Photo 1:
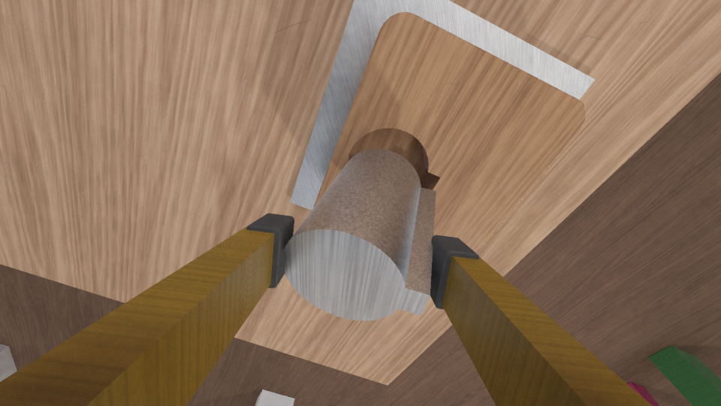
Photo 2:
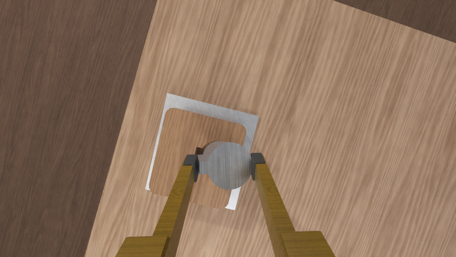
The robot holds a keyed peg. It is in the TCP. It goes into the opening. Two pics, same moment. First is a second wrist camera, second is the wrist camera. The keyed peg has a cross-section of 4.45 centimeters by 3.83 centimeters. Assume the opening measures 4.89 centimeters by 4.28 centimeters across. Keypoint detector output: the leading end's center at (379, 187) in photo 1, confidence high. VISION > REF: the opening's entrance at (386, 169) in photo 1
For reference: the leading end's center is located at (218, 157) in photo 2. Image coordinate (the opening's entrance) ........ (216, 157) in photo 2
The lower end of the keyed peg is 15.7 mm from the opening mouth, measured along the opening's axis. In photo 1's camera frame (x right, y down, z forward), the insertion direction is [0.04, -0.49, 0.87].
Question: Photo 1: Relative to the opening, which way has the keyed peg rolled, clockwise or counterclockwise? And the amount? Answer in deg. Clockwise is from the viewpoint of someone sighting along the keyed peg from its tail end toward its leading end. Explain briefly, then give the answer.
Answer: Across its leading end, its midline runs from (335, 176) to (426, 198)
Matched to the opening, that would run from (337, 166) to (421, 208)
So it's rolled about 15° counterclockwise
=> 15 degrees counterclockwise
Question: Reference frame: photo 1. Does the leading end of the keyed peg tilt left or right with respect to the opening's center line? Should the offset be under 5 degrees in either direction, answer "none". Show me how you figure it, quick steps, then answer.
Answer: Leading end at (379, 187)
50 mm back along its center line: (347, 263)
If it were straight, that would be at (383, 258)
The difference has a component of 36.8 px left
At about 3.19 px/mm, that's 36.8 / 3.19 = 11.5 mm
Its tail end leans asin(11.5 / 50) = 13° that way, so its leading end points right
=> right
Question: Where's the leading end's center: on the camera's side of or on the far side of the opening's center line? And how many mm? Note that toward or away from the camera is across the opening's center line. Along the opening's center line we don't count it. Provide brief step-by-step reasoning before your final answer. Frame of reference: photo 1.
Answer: Photo 1: leading end at (379, 187), opening at (386, 169)
Photo 2: leading end at (218, 157), opening at (216, 157)
Let g be the gap along the axis, d the offset away from photo 1's camera, and s the offset to the right in photo 1
s ≈ -4.4 mm
In photo 1 it looks 7.7 mm out along the axis: 0.37 g + 0.93 d + 0.04 s = 7.7
In photo 2 it looks -0.3 mm out along the axis: 0.23 g - 0.85 d + 0.47 s = -0.3
Solving: g = 15.8 mm, d = 2.2 mm
=> 2.2 mm to the far side
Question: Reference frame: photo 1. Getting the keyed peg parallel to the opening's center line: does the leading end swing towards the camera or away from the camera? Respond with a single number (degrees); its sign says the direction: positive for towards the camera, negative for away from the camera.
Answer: -3
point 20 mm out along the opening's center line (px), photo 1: (389, 186)
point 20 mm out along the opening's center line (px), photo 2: (215, 161)
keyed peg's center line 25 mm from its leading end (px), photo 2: (223, 160)
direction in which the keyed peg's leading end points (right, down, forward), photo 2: [-0.22, 0.06, 0.97]
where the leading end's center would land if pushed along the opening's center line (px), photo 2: (219, 154)
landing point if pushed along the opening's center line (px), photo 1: (378, 174)
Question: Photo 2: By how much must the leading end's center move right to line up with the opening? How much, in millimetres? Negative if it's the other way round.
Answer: -3.6
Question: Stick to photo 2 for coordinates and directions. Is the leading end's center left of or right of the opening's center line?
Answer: right
